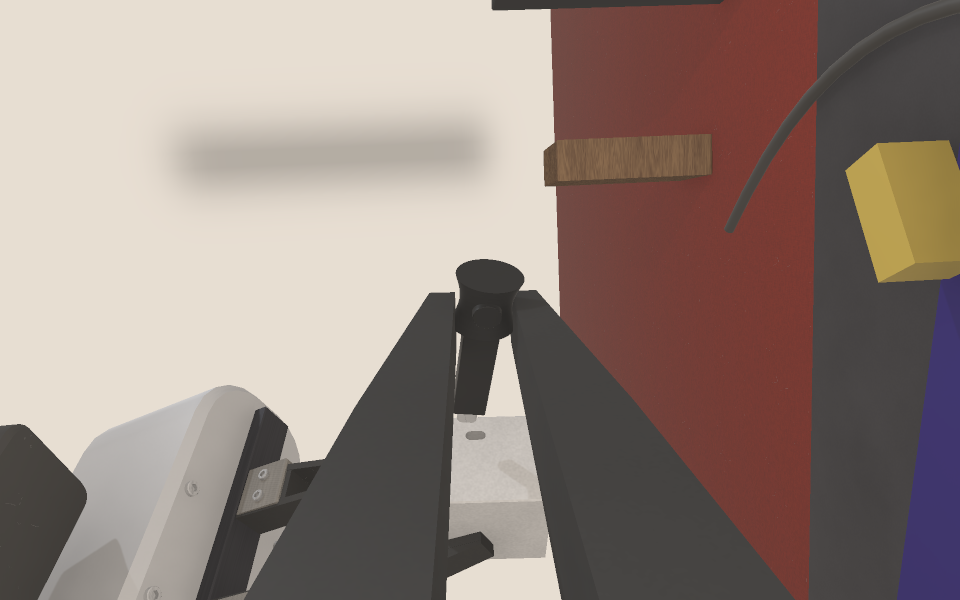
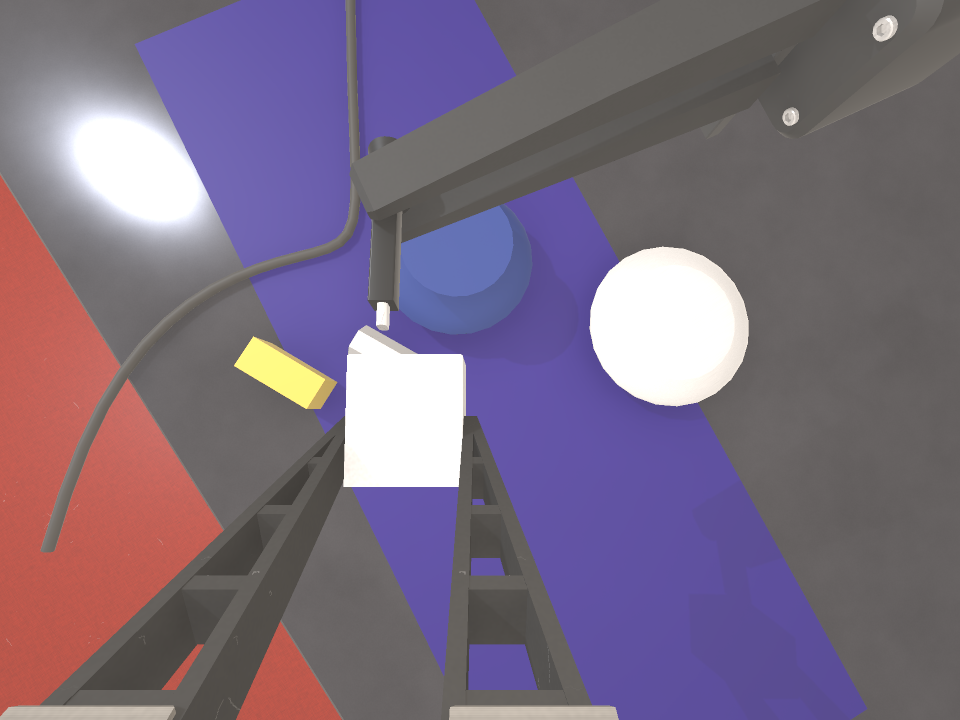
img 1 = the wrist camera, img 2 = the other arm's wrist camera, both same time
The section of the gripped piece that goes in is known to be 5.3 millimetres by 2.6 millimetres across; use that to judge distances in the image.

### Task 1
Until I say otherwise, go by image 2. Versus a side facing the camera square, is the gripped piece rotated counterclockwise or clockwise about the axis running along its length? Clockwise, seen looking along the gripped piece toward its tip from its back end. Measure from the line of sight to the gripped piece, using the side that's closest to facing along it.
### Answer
clockwise
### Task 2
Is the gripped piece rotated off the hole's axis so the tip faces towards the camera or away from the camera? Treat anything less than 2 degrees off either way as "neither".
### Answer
towards
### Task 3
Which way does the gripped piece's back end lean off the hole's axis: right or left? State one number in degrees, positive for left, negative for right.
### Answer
-1
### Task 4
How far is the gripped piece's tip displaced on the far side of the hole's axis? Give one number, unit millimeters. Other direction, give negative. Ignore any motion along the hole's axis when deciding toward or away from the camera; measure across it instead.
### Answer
-2.2
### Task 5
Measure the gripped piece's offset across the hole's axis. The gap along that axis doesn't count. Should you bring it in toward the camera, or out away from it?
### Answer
Out away from it
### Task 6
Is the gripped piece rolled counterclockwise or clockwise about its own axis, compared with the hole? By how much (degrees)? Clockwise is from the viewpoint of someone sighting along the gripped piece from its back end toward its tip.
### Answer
0 degrees
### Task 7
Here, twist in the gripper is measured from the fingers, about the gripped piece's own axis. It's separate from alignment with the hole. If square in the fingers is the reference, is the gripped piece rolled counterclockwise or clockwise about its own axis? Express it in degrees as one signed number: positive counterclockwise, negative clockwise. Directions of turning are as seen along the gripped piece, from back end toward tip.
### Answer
0
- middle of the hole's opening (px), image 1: (475, 435)
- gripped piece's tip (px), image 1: (466, 418)
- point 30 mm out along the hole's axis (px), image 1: (473, 359)
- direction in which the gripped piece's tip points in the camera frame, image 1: [-0.11, 0.76, 0.64]
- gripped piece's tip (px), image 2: (382, 327)
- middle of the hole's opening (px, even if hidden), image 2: (383, 358)
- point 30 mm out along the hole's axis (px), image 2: (386, 241)
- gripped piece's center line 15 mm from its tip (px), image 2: (385, 270)
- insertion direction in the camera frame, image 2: [0.00, 1.00, -0.10]
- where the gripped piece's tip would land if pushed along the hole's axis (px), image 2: (382, 357)
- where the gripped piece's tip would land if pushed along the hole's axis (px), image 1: (467, 435)
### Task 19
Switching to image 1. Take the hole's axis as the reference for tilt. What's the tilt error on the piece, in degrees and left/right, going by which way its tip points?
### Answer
7° left
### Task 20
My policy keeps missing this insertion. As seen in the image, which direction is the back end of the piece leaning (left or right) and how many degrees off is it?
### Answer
Right, 7 degrees
